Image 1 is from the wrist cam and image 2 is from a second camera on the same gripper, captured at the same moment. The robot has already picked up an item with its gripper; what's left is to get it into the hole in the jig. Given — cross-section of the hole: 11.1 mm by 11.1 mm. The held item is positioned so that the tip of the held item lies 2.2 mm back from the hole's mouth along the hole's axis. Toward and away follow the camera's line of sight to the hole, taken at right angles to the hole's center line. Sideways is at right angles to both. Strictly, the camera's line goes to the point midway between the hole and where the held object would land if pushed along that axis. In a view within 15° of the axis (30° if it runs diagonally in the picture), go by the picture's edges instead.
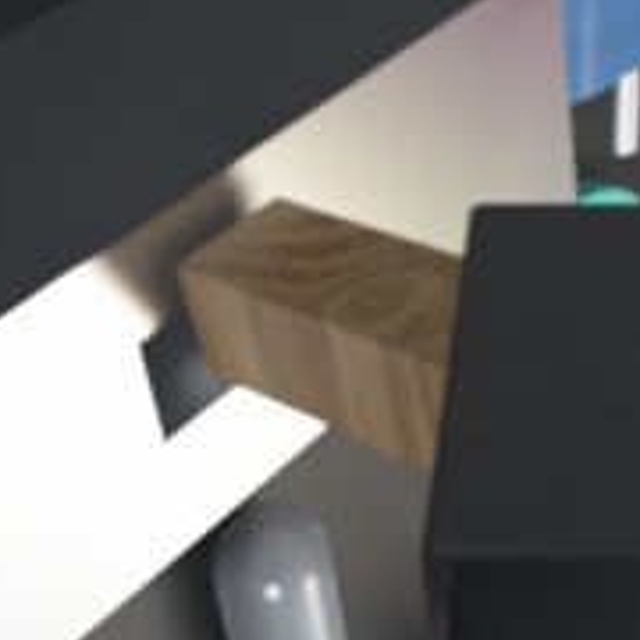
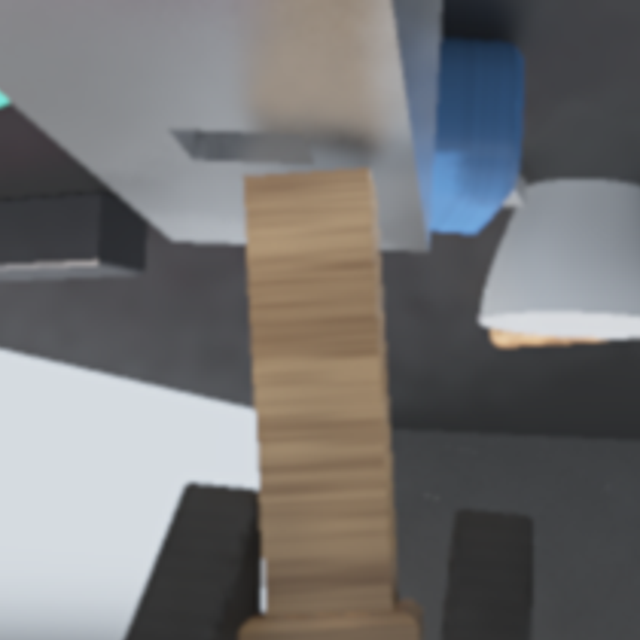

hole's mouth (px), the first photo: (201, 356)
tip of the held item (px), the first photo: (244, 285)
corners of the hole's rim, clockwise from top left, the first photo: (134, 343), (240, 266), (262, 368), (162, 447)
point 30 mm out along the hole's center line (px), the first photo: (488, 507)
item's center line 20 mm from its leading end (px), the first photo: (429, 355)
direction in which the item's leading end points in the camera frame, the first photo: [-0.80, -0.19, 0.57]
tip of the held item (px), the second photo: (312, 185)
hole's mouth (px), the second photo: (244, 147)
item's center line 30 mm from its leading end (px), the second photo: (330, 522)
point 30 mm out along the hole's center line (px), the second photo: (225, 494)
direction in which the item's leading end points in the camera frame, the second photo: [-0.05, -1.00, 0.02]
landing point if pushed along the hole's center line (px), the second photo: (313, 161)
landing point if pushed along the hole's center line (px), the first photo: (225, 276)
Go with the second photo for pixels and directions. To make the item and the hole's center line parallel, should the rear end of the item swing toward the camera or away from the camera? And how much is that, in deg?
away, 0.8 degrees
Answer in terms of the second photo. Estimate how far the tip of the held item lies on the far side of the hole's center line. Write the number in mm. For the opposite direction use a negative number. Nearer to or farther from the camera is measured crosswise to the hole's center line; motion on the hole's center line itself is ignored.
3
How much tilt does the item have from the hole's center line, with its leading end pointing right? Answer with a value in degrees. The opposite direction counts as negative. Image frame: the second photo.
-6.0
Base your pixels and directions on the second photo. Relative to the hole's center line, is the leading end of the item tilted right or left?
left
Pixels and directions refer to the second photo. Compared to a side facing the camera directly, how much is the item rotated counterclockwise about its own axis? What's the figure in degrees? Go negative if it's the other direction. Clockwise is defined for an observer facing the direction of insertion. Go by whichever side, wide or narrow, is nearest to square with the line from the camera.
5.5
